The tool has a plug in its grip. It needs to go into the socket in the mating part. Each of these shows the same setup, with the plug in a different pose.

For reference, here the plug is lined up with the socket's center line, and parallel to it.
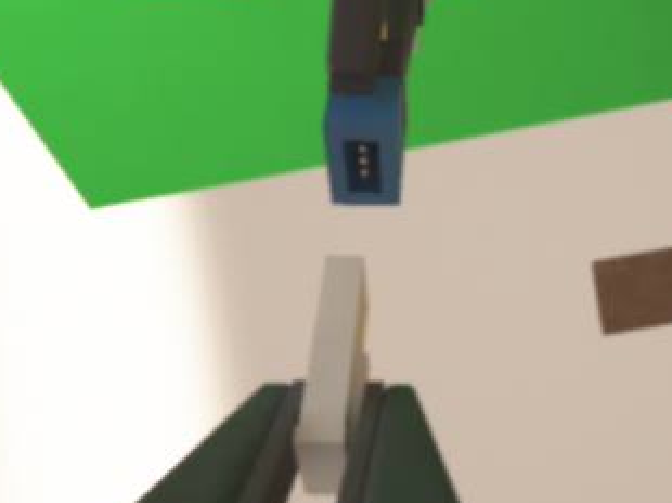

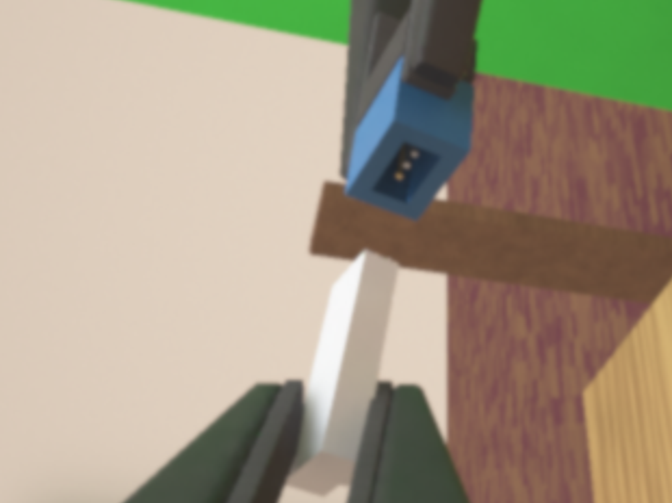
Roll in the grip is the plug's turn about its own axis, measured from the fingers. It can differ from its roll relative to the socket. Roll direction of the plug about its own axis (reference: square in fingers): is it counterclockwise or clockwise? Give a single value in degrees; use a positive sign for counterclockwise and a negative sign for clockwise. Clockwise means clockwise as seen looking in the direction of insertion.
-29
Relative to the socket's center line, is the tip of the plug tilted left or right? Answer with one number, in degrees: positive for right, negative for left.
3
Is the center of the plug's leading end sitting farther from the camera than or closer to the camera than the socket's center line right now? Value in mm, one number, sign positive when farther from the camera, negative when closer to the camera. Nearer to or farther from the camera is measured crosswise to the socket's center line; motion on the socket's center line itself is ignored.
10.4
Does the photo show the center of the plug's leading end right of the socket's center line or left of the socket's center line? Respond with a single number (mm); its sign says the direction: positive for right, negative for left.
-3.4
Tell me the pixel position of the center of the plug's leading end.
(365, 274)
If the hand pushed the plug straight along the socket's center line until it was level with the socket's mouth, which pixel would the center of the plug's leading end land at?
(374, 219)

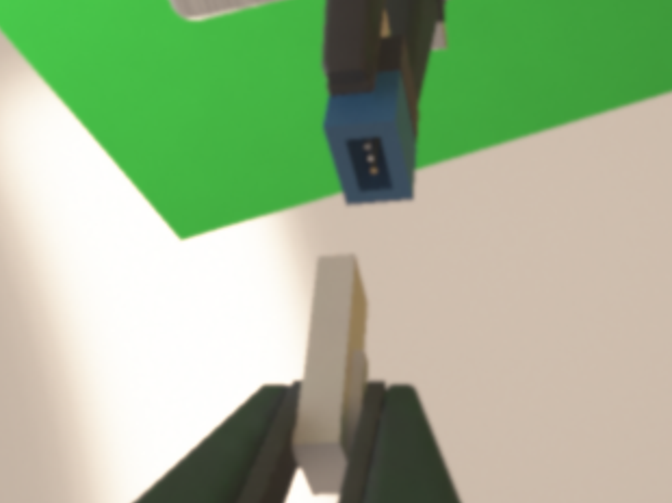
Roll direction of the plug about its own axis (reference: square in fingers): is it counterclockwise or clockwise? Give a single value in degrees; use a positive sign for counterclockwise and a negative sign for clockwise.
6
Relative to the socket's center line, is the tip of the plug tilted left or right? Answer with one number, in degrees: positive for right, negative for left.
-2
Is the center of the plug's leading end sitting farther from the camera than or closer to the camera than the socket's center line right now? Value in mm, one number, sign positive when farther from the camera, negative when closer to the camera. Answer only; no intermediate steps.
-0.3
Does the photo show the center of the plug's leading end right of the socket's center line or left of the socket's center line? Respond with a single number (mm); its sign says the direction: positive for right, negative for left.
-1.6
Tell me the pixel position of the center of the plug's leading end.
(343, 279)
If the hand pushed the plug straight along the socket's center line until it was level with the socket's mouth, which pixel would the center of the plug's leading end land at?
(359, 162)

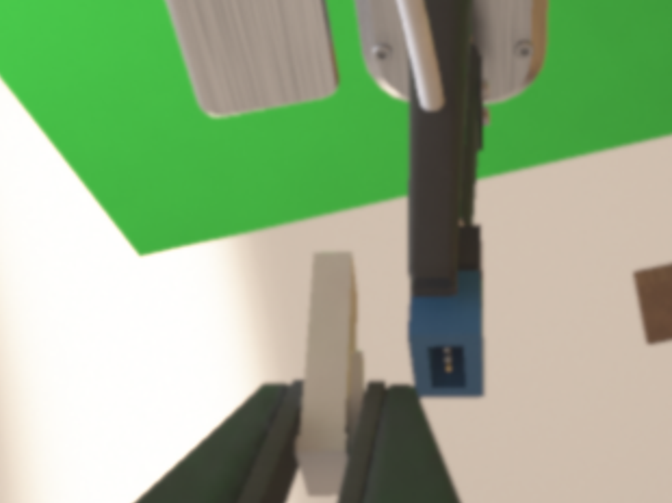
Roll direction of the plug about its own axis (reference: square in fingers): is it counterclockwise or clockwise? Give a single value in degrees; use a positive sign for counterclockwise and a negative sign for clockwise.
0
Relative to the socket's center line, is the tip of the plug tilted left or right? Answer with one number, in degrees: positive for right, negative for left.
-4
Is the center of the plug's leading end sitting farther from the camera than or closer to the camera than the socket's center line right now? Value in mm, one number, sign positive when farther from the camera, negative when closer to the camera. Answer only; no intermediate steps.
-20.8
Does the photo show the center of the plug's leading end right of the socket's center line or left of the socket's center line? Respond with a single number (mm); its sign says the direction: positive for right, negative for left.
-16.9
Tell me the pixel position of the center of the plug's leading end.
(336, 274)
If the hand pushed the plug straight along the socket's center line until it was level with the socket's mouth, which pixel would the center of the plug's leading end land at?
(337, 270)

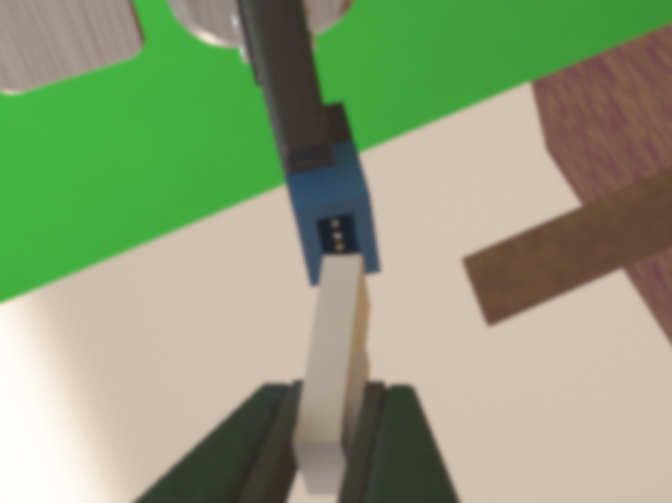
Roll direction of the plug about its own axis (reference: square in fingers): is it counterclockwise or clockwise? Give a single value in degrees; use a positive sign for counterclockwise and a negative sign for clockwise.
3
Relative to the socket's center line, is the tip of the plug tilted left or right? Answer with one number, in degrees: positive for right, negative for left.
16
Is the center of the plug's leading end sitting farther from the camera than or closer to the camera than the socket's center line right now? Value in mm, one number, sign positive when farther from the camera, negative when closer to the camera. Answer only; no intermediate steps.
-2.8
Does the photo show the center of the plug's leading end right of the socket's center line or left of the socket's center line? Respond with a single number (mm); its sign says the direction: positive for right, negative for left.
-0.1
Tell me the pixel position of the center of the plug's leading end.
(348, 279)
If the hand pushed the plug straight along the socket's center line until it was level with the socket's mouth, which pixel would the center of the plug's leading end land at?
(335, 229)

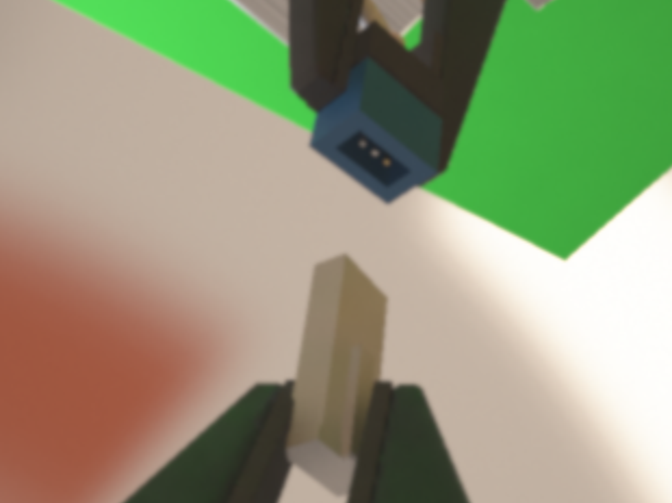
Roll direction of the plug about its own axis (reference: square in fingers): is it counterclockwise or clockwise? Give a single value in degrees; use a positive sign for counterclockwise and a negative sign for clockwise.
29
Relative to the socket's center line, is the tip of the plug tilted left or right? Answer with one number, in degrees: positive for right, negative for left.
-1
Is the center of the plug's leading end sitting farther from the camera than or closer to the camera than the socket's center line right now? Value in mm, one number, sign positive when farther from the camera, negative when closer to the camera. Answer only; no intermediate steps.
2.0
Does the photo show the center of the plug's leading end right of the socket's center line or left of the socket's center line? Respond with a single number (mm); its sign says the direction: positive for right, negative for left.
-0.5
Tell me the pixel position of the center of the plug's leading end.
(352, 279)
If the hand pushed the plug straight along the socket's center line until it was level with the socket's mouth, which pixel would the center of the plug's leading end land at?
(369, 168)

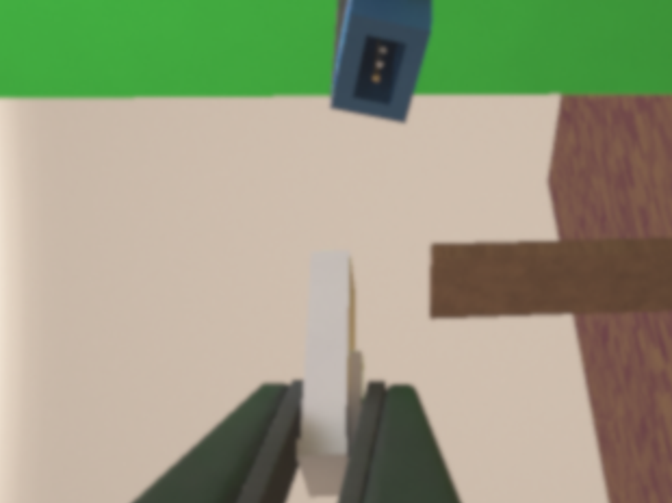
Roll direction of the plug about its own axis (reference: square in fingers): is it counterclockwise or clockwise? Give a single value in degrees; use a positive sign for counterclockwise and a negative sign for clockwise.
0
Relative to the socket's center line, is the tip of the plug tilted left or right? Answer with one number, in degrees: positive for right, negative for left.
-4
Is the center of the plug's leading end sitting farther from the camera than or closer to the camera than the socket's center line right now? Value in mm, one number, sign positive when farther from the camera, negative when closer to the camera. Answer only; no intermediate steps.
17.7
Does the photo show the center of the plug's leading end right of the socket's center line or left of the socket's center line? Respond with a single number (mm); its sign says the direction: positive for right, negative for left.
-3.0
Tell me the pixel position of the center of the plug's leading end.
(334, 272)
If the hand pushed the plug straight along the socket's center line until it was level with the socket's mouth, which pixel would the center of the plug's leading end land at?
(347, 162)
